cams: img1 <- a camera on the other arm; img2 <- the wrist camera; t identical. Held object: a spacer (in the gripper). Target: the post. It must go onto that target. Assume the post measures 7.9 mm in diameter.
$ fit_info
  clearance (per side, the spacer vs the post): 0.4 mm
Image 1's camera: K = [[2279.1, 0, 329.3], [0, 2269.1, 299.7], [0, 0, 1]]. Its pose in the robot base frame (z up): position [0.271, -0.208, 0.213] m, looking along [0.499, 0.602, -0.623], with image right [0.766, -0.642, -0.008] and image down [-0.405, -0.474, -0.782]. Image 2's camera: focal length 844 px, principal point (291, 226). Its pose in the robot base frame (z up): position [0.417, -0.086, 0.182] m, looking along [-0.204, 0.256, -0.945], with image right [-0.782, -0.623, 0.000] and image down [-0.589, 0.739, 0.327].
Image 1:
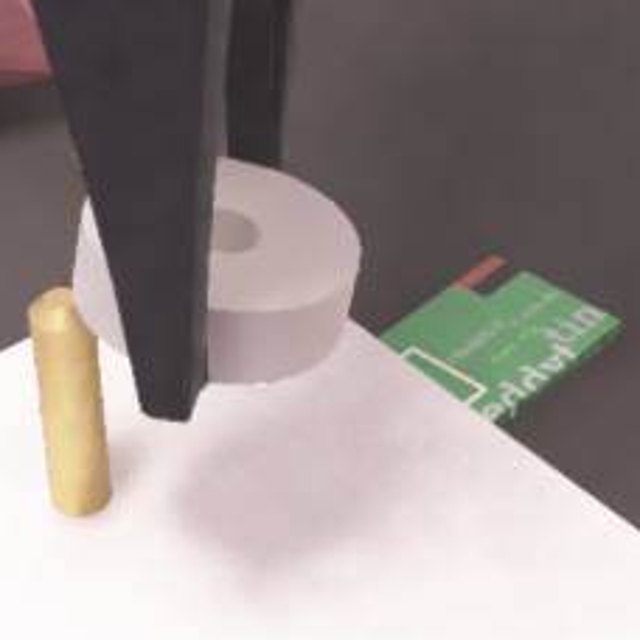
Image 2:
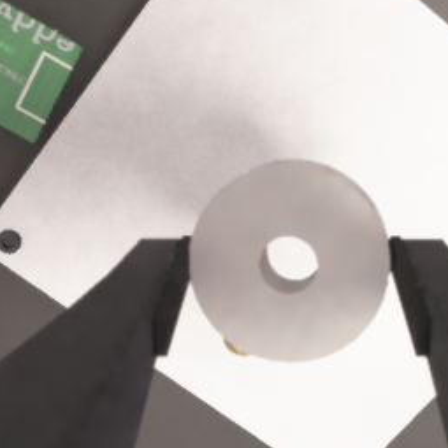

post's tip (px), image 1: (60, 298)
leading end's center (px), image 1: (209, 303)
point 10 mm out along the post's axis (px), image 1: (53, 230)
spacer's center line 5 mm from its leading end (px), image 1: (216, 266)
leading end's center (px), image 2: (294, 253)
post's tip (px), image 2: (243, 341)
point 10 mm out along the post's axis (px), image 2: (240, 368)
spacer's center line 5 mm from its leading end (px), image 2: (291, 259)
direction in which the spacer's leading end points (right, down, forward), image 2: [0.11, -0.16, 0.98]
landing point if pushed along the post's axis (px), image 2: (294, 233)
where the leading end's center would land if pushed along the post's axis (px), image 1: (212, 369)
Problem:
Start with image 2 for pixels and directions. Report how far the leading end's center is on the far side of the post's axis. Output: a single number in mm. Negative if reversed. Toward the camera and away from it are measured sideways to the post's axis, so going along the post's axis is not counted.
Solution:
-21
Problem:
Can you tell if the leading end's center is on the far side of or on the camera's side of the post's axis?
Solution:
camera's side
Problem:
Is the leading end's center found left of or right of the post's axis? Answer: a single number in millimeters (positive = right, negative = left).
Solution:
8
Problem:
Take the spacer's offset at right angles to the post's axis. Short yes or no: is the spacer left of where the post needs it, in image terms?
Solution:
No
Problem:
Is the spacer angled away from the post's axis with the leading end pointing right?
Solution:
yes
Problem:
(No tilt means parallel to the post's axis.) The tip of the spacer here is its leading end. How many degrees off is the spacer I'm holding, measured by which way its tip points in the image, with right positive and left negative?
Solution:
6.7°
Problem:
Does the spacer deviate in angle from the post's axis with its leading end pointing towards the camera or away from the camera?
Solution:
away
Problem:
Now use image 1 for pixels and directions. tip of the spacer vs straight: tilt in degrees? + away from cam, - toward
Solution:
-2.8°
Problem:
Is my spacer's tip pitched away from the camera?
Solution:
No.
